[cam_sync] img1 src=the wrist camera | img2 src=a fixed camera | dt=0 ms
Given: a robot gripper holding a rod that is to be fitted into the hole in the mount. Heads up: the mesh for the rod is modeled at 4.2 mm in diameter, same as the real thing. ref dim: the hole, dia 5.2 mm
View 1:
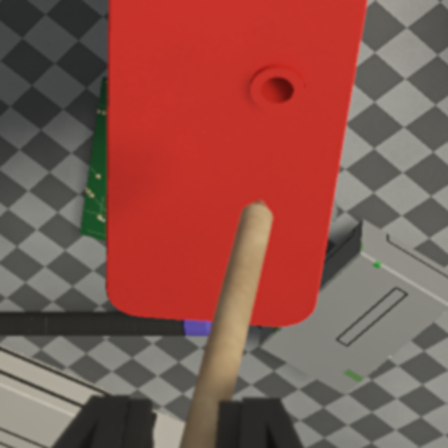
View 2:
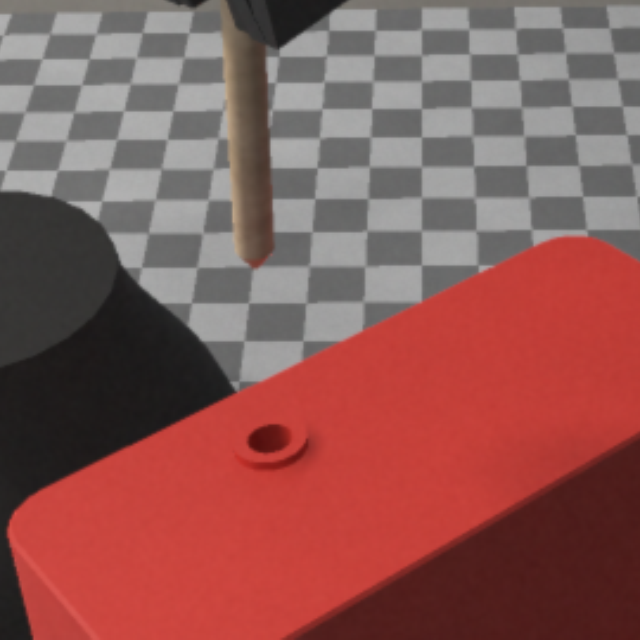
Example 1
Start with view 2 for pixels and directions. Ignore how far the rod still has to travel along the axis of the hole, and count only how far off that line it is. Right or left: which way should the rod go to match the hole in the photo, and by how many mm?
Left, 1.3 mm

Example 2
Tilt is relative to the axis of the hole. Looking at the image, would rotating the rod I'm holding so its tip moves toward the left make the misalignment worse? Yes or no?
Yes

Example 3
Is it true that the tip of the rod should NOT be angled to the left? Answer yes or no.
yes

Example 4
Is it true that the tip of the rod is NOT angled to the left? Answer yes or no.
no

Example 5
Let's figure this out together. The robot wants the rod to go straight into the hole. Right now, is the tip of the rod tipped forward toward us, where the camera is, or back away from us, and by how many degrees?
Back away from us, 8 degrees.

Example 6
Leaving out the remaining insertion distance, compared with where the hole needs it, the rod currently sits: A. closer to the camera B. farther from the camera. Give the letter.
A
